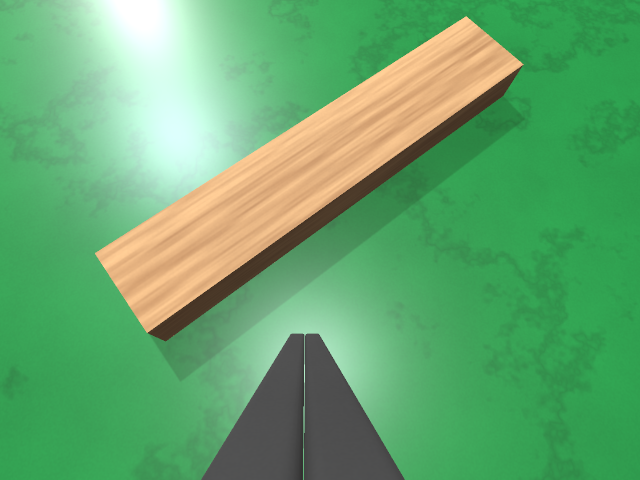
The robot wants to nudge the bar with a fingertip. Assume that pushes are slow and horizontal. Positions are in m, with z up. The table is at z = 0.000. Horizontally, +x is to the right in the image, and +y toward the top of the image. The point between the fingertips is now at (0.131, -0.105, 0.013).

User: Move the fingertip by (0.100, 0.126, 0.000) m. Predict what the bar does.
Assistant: It slides along with almost no turn.

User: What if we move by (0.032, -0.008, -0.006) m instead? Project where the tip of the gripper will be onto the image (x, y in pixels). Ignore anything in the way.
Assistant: (407, 371)
